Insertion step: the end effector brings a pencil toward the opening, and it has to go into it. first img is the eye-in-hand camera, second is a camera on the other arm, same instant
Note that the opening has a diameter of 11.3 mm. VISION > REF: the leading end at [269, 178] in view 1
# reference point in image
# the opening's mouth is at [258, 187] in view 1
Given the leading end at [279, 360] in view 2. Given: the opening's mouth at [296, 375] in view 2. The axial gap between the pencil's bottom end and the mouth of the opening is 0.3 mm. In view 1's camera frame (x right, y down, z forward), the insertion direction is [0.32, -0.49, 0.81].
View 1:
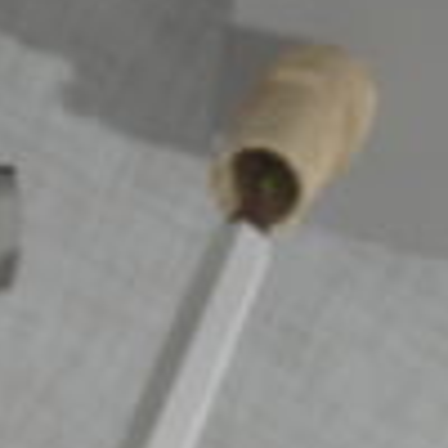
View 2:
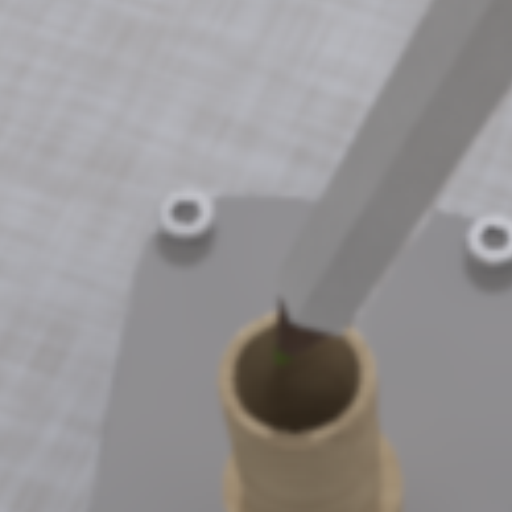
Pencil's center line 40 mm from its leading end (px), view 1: [173, 404]
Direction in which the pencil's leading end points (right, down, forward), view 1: [0.33, -0.75, 0.58]
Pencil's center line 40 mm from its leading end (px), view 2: [442, 99]
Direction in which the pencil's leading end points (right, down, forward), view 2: [-0.37, 0.36, 0.86]
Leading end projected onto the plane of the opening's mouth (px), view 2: [279, 361]
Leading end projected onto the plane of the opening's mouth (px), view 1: [269, 178]
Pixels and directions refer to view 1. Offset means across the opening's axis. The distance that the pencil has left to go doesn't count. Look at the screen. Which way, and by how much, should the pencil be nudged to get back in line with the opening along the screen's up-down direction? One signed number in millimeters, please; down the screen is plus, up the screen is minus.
+1.5 mm
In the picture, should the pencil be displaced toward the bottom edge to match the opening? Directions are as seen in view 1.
Yes
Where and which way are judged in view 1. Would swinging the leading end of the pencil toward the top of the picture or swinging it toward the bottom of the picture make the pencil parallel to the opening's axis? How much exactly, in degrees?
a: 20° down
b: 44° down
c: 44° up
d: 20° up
a
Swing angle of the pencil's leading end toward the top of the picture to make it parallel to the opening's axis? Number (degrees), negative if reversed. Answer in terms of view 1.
-20
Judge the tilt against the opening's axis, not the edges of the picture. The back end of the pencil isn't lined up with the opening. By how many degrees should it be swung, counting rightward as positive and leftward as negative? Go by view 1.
+2°
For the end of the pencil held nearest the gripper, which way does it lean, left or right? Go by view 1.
left
